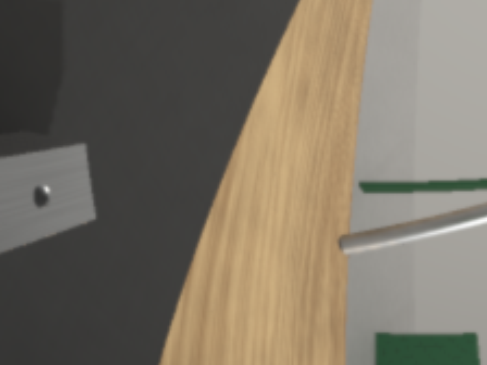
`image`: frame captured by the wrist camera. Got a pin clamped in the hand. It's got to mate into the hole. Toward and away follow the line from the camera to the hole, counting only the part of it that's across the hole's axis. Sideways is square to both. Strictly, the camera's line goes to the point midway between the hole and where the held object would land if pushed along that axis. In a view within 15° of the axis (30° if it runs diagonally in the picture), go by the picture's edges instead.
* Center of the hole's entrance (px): (41, 196)
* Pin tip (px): (340, 245)
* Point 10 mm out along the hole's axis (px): (68, 204)
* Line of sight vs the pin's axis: 76 degrees
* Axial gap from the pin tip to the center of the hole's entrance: 81.9 mm
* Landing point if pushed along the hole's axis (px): (40, 197)
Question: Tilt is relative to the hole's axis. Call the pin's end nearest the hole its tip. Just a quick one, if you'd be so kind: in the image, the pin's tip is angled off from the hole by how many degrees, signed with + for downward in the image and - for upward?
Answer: +13°
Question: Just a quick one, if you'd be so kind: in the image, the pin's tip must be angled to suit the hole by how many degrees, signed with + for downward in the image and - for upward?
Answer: -13°
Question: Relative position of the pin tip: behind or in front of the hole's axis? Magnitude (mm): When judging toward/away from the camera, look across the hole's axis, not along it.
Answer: In front, 0.6 mm
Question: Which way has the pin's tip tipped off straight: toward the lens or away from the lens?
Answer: Toward the lens, by 4°.
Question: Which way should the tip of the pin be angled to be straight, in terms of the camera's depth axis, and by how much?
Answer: Away from the camera, 4°
